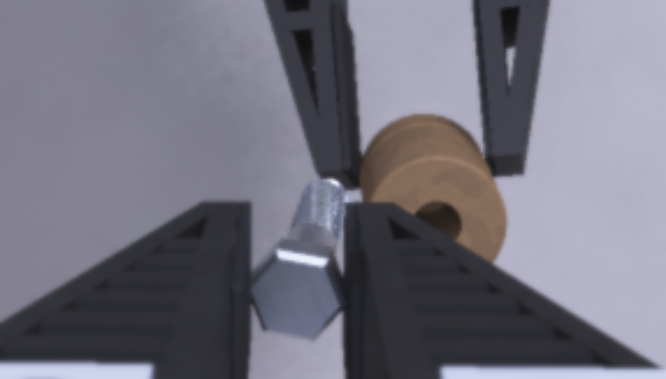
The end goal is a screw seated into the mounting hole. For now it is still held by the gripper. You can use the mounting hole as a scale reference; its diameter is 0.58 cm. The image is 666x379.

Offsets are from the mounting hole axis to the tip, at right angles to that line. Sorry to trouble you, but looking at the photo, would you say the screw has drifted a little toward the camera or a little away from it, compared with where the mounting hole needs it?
toward
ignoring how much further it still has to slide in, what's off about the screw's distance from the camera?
it's too close
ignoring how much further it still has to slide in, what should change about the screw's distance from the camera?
make it farther
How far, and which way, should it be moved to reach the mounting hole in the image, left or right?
11.3 mm right
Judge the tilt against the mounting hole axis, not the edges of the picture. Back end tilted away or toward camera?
away
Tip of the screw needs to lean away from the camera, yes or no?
Yes
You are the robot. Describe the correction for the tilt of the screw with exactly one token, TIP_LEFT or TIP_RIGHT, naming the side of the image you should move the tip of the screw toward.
TIP_LEFT
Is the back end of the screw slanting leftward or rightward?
It slants leftward.
